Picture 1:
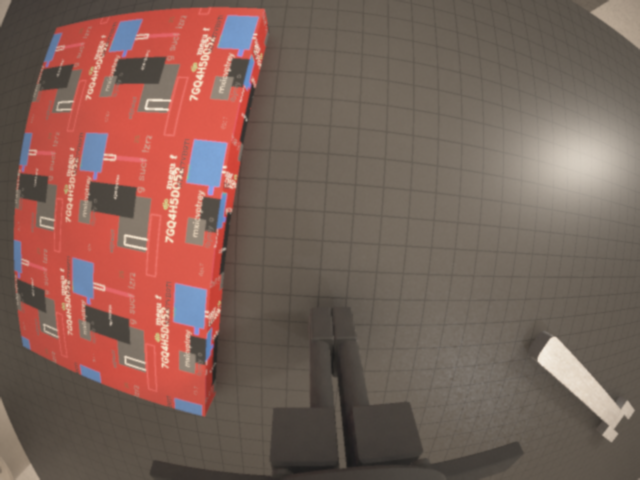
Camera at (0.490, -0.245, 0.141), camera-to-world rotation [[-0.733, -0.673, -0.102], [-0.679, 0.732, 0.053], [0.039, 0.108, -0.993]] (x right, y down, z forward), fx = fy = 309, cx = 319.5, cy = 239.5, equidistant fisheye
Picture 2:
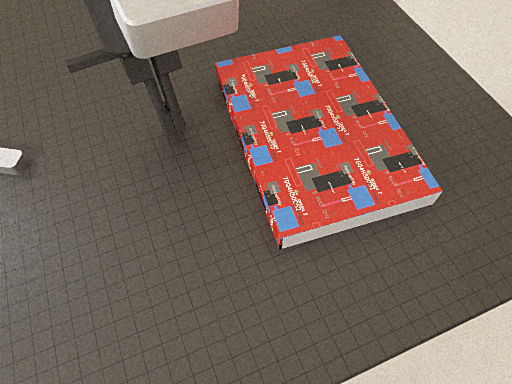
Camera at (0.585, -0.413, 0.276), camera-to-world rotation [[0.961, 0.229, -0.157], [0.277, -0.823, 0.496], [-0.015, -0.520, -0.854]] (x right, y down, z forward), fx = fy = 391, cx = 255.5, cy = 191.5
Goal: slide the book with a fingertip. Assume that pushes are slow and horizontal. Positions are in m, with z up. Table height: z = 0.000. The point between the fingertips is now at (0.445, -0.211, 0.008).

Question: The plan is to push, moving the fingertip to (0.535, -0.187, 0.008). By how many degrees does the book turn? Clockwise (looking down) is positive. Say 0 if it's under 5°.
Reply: 0

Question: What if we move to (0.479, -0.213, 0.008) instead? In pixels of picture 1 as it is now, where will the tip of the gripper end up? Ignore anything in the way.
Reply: (277, 275)
